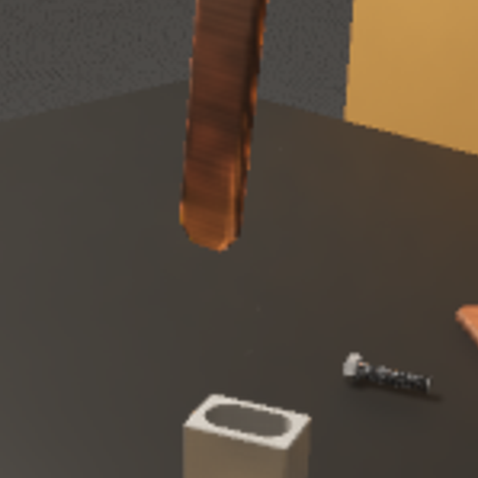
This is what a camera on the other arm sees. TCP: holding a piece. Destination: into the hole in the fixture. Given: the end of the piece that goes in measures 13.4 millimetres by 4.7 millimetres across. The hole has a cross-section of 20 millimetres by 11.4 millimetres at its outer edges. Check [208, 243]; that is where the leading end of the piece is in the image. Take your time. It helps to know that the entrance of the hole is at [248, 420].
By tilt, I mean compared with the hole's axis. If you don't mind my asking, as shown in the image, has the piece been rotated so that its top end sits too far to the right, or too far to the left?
Its top end sits 4° too far to the right.

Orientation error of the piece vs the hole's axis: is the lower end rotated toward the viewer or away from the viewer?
away

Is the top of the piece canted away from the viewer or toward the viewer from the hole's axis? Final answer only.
toward

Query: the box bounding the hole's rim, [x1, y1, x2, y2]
[204, 403, 292, 437]

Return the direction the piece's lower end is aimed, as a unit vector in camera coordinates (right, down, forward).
[-0.09, 0.76, 0.65]

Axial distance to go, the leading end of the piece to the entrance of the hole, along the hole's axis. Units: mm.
39.1 mm

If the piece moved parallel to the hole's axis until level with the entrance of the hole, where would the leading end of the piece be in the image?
[204, 411]

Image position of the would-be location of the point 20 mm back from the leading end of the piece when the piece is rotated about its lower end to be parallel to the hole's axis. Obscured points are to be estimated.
[209, 146]

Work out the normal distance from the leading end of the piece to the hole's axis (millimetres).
10.2 mm
